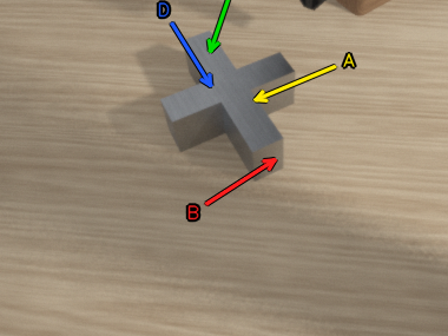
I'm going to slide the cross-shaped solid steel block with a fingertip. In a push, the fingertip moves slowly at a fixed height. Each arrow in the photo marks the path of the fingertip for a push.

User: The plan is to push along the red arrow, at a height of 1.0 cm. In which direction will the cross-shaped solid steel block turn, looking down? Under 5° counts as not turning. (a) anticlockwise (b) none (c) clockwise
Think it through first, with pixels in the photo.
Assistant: The push goes from [206, 203] to [274, 160].
In the photo, it goes mostly right.
The center of mass is at [230, 101]. Projected to the push's height, it's at [231, 107].
The push's line passes below the center of mass.
Pushing right, below the center of mass, turns it counterclockwise.
Answer: a
